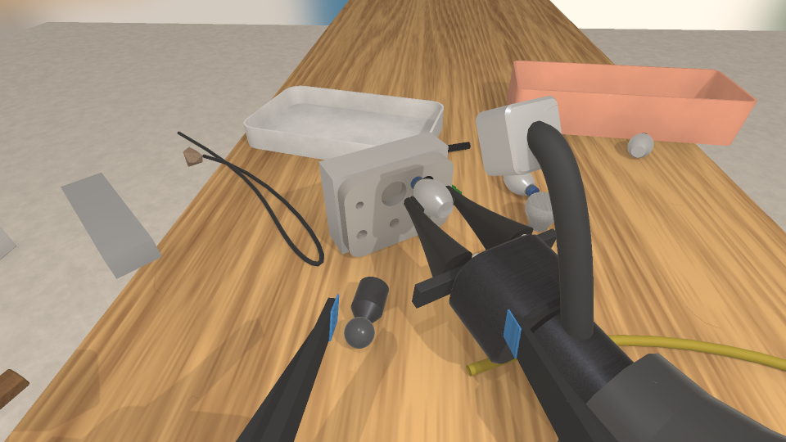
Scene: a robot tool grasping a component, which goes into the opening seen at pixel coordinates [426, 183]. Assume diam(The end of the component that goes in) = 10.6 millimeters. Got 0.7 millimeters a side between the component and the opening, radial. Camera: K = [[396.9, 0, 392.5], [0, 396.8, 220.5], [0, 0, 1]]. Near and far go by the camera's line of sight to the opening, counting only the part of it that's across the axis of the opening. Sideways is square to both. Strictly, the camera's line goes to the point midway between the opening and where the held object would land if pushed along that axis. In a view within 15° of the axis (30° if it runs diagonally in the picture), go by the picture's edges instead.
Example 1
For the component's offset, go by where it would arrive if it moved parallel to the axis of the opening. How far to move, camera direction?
10.4 mm away from the camera.
